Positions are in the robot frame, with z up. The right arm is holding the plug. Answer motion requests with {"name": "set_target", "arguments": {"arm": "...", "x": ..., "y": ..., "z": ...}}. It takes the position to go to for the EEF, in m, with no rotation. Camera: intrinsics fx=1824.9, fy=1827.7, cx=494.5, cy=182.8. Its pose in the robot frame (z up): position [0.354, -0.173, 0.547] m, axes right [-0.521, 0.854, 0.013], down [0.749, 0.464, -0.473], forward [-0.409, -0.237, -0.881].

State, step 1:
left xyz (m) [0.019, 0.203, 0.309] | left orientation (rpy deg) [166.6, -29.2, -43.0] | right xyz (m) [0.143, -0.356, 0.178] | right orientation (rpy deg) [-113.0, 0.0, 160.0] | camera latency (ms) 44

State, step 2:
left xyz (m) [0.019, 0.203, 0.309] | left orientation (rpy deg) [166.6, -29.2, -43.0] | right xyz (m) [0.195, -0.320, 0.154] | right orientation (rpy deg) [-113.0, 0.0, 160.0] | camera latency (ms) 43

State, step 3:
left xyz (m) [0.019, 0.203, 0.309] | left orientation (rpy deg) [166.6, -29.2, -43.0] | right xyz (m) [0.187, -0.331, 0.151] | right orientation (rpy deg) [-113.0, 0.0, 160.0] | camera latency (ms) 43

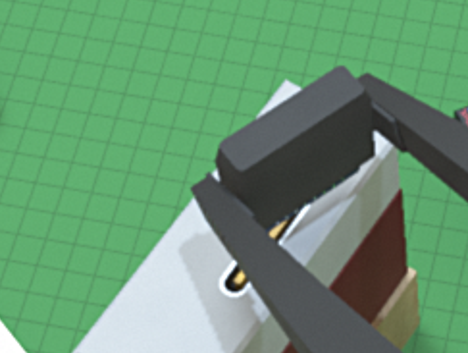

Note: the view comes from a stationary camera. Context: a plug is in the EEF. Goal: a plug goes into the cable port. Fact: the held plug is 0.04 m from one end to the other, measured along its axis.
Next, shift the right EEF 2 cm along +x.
{"name": "set_target", "arguments": {"arm": "right", "x": 0.207, "y": -0.331, "z": 0.151}}
